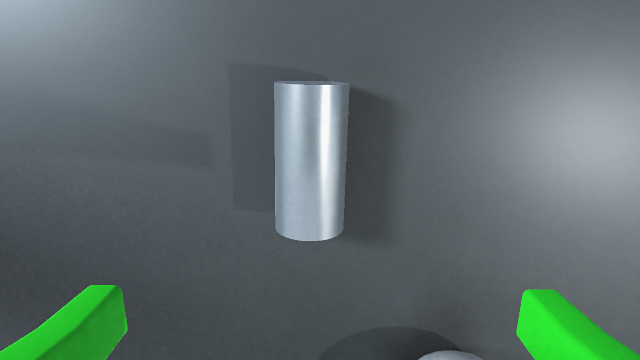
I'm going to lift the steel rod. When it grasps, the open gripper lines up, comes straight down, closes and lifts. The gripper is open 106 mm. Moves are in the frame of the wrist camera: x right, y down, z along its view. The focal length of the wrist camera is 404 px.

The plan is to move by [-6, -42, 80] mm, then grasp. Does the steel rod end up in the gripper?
No.

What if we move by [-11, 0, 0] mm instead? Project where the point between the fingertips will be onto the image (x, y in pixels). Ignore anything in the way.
[280, 311]

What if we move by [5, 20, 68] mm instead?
[331, 305]

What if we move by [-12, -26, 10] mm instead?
[280, 211]

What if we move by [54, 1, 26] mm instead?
[482, 288]

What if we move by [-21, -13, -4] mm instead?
[241, 267]
